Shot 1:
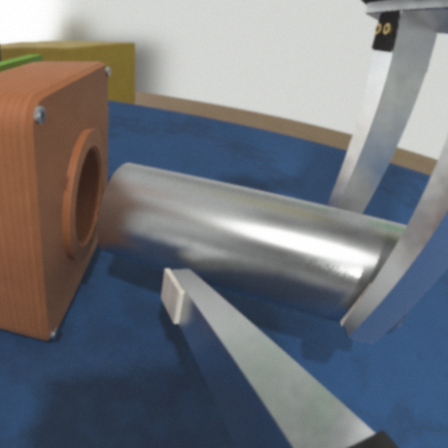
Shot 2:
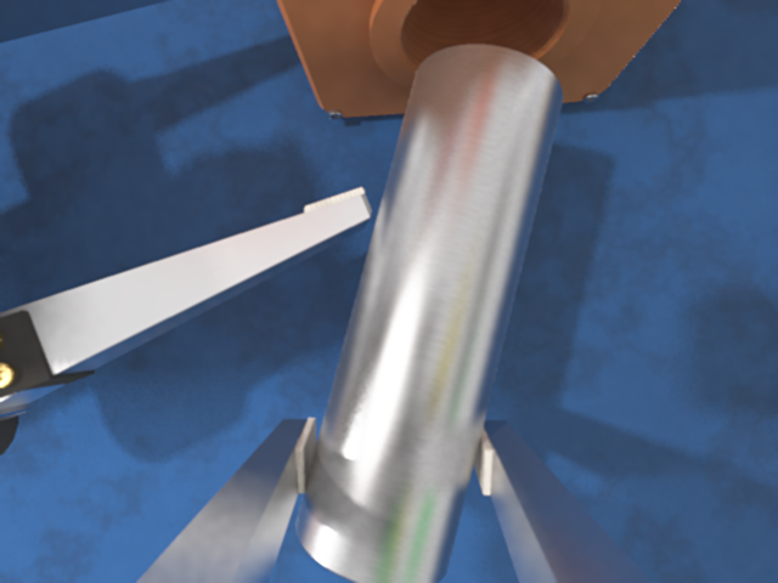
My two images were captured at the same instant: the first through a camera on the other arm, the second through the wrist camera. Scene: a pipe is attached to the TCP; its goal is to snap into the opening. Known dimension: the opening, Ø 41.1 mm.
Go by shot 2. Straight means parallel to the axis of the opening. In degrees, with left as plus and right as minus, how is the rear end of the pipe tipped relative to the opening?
+17°

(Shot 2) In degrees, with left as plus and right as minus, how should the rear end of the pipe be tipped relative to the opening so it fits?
-17°
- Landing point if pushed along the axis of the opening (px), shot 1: (91, 204)
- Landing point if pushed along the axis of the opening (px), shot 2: (482, 49)
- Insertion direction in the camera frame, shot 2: [-0.05, -1.00, 0.05]
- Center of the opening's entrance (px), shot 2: (479, 36)
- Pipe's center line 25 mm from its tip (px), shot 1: (174, 222)
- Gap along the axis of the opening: 13 mm

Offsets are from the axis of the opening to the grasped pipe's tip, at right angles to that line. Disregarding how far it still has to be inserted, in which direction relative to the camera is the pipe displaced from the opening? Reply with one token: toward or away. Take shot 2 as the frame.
away

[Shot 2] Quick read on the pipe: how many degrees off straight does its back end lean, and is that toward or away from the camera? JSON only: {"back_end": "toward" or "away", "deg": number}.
{"back_end": "toward", "deg": 5}

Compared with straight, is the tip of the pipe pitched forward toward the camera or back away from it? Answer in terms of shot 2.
The tip is pitched back away from the camera.
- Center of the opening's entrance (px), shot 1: (90, 196)
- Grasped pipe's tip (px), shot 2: (485, 96)
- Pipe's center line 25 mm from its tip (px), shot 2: (463, 183)
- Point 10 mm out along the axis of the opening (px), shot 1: (113, 198)
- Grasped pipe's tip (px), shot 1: (120, 208)
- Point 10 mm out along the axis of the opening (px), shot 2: (481, 73)

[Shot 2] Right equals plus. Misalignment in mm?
1 mm
